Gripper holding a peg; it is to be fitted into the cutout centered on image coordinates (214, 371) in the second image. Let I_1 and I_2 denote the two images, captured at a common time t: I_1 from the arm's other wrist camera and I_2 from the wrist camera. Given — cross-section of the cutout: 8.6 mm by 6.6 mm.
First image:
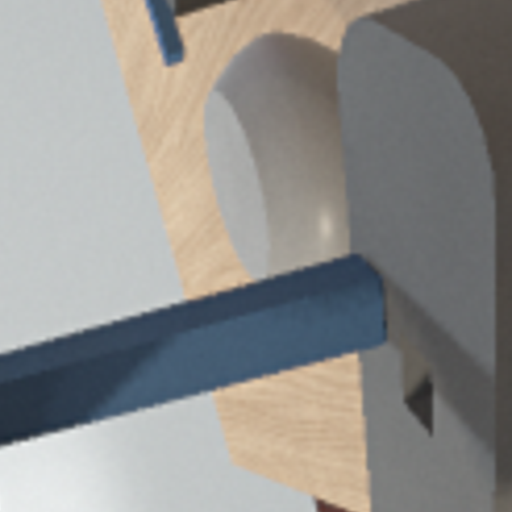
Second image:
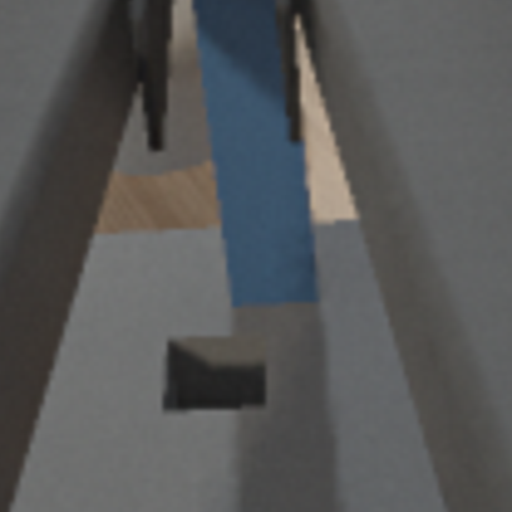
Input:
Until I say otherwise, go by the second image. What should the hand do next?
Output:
Shift the peg 6.3 mm left and 7.8 mm towards the camera. Then guide it straight in.
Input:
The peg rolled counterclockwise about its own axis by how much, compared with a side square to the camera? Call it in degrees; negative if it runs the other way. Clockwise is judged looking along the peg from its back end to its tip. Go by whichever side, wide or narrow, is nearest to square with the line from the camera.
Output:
-4
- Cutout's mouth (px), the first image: (416, 384)
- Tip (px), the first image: (374, 297)
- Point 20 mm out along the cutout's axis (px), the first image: (207, 439)
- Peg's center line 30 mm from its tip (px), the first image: (79, 378)
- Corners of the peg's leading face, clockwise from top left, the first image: (360, 251), (384, 276), (389, 343), (365, 317)
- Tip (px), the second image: (274, 278)
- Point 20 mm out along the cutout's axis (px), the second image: (189, 189)
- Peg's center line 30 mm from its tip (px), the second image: (243, 10)
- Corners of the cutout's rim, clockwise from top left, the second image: (167, 338), (264, 333), (265, 407), (162, 412)
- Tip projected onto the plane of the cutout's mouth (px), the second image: (274, 280)
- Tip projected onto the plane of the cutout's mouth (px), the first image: (376, 297)
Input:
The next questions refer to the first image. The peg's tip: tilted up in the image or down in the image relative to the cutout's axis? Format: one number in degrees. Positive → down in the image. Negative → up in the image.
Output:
0
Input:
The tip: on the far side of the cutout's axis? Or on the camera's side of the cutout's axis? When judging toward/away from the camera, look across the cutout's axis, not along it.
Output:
Far side
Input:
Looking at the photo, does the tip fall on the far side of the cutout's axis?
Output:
Yes
